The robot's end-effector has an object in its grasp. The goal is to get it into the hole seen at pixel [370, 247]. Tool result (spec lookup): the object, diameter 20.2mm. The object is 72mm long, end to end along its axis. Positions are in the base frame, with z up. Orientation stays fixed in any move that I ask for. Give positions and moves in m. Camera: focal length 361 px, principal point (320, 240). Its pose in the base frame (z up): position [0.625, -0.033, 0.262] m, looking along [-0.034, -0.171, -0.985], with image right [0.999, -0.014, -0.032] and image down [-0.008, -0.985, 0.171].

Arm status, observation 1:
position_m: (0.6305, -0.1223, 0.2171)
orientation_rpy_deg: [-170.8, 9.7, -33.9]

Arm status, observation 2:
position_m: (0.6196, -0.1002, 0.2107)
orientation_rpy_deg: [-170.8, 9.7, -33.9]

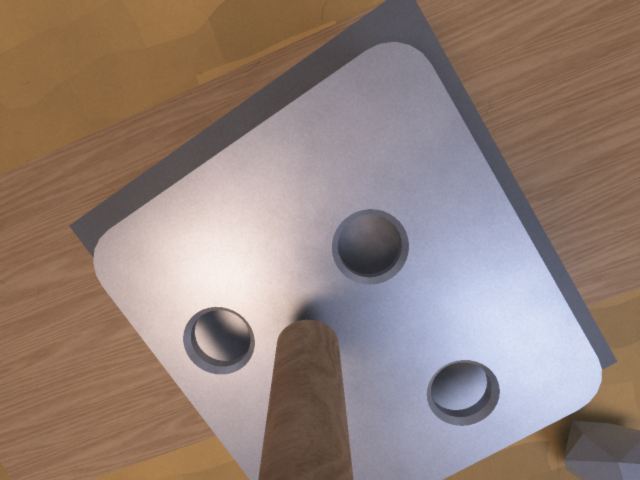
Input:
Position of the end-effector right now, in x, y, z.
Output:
(0.6196, -0.1002, 0.2107)
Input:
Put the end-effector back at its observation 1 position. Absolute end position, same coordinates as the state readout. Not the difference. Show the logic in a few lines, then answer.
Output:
Now at (0.6196, -0.1002, 0.2107)
Move by (0.0109, -0.0221, 0.0064)
x: 0.6196 + 0.0109 = 0.6305
y: -0.1002 - 0.0221 = -0.1223
z: 0.2107 + 0.0064 = 0.2171
Final answer: (0.6305, -0.1223, 0.2171)
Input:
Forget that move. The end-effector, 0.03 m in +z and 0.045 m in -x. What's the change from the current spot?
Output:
(-0.0450, 0.0000, 0.0300)
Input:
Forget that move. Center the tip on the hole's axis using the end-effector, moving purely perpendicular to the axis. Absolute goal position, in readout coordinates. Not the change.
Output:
(0.6405, -0.0704, 0.2107)
